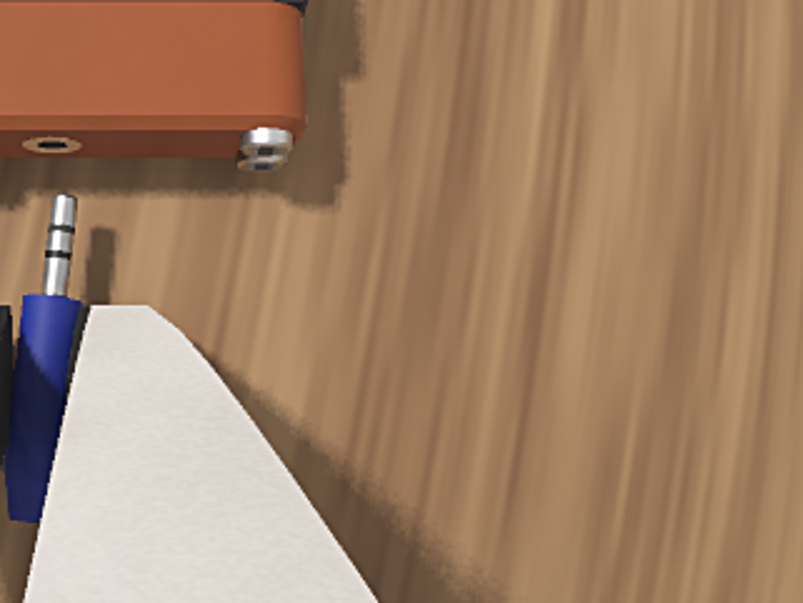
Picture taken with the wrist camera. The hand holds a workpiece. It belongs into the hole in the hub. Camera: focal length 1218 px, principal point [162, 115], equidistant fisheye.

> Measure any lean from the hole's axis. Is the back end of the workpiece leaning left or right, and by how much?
Left, 6°
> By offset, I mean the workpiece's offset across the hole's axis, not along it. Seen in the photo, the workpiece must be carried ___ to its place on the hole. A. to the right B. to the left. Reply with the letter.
B
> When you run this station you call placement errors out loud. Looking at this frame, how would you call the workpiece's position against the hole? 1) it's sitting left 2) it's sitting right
2
